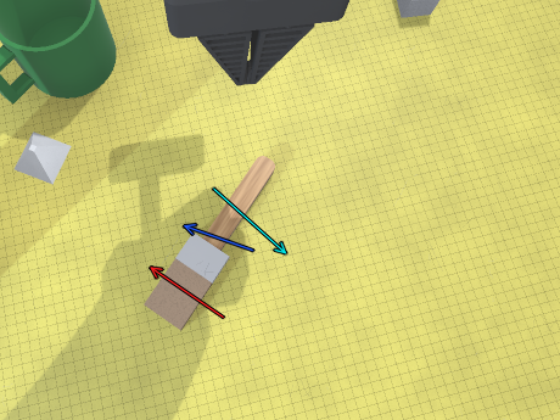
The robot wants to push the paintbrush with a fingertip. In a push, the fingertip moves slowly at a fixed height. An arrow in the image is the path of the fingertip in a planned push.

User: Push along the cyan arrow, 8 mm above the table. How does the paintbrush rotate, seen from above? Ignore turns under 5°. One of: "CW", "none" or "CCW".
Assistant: CW
